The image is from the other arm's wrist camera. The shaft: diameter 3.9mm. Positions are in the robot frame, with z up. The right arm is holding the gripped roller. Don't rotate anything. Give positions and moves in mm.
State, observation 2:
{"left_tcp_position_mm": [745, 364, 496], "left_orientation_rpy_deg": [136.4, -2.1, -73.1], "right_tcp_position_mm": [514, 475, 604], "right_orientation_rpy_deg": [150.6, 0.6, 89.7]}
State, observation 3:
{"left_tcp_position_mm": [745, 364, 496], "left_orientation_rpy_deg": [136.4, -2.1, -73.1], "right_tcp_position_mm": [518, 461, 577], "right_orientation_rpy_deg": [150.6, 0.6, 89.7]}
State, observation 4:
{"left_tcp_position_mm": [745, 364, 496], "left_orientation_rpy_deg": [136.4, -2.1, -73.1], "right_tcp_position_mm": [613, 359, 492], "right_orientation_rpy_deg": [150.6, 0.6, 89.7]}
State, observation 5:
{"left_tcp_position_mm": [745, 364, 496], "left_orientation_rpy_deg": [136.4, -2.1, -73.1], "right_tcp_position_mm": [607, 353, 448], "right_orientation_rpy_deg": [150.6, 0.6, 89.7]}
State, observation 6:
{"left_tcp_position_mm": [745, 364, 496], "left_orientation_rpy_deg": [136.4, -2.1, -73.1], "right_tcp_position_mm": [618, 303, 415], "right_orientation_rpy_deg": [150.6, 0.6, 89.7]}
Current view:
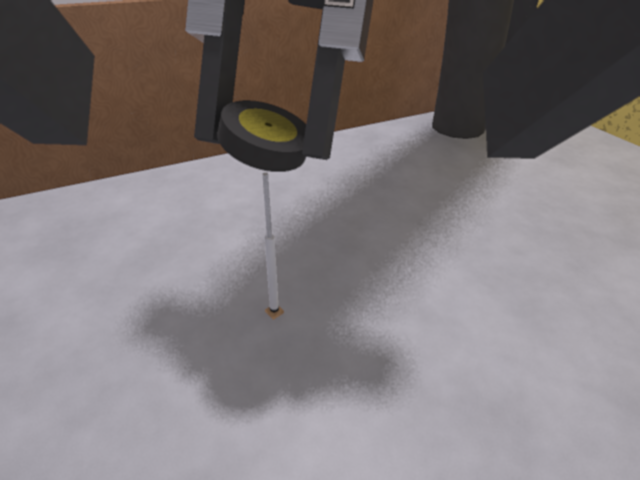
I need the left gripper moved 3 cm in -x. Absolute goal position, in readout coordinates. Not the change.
[715, 364, 496]
